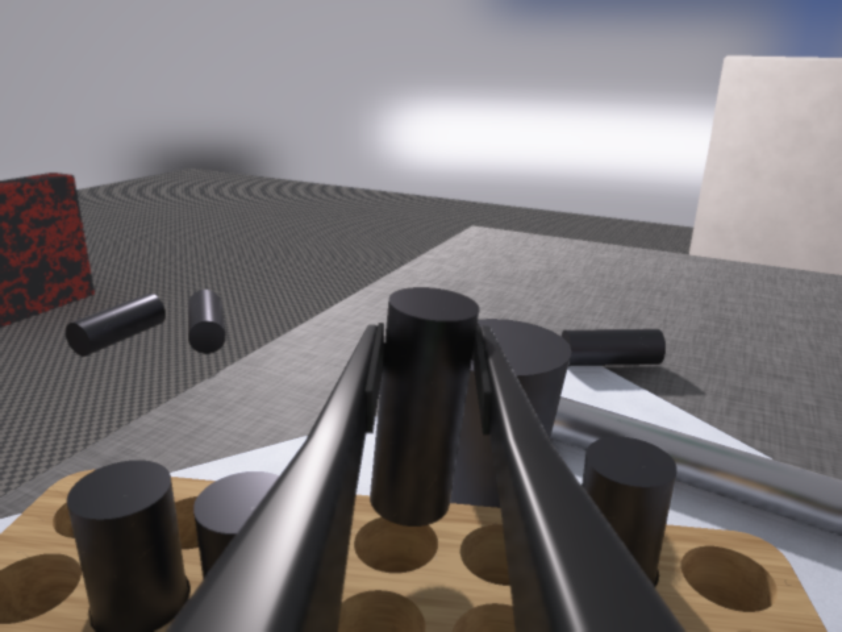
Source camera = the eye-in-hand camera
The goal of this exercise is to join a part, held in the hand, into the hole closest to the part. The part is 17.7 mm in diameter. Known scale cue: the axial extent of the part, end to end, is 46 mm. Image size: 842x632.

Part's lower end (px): [409, 499]
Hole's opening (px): [396, 542]
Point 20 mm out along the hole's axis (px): [396, 467]

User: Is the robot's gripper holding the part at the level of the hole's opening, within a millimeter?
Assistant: No
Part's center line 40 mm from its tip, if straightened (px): [412, 331]
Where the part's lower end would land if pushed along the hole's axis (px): [408, 540]

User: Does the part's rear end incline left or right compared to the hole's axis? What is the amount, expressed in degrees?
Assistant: Right, 5°

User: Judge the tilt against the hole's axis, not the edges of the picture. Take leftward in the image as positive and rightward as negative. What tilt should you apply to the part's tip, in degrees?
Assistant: -5°

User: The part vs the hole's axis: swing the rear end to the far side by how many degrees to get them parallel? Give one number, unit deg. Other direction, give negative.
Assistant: 0

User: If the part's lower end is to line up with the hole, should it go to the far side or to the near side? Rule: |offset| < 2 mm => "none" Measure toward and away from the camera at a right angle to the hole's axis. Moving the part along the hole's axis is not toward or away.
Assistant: none

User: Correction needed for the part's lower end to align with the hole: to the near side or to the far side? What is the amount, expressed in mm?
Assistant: Near side, 0.5 mm
